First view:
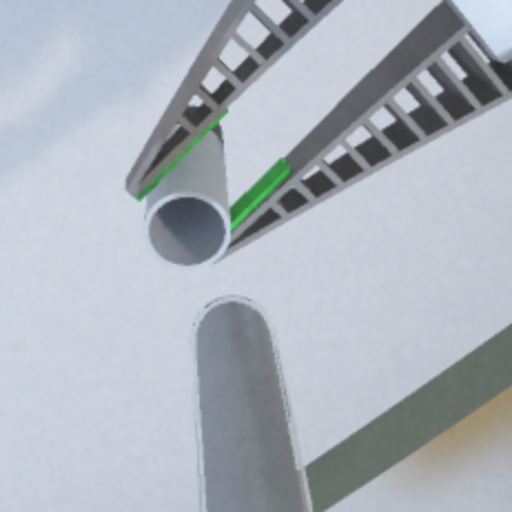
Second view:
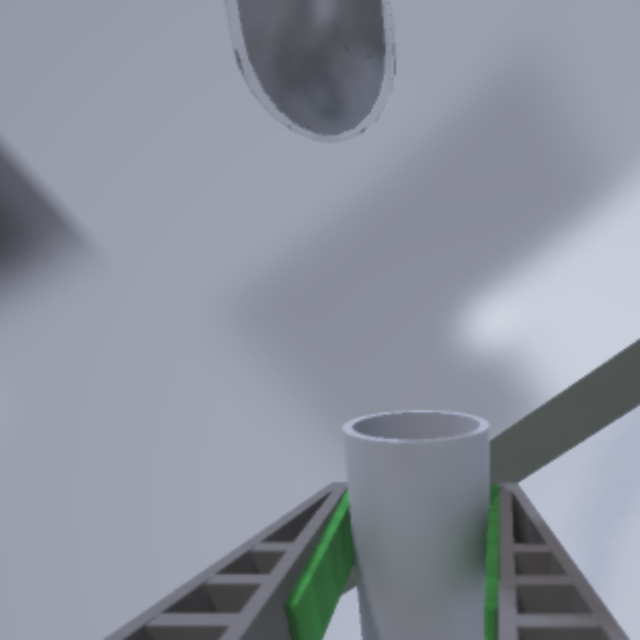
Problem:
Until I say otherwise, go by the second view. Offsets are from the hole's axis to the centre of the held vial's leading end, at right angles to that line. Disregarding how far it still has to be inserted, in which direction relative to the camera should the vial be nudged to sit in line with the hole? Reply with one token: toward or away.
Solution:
away
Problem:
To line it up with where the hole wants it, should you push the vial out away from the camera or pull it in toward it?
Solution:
Push out
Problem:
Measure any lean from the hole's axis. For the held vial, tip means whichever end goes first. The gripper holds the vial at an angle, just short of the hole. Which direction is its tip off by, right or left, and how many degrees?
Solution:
Right, 2 degrees
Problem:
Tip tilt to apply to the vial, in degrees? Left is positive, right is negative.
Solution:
+2°
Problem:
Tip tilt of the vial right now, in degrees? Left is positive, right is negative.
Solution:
-2°
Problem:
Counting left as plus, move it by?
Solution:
-10 mm
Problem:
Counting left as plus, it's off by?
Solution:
10 mm
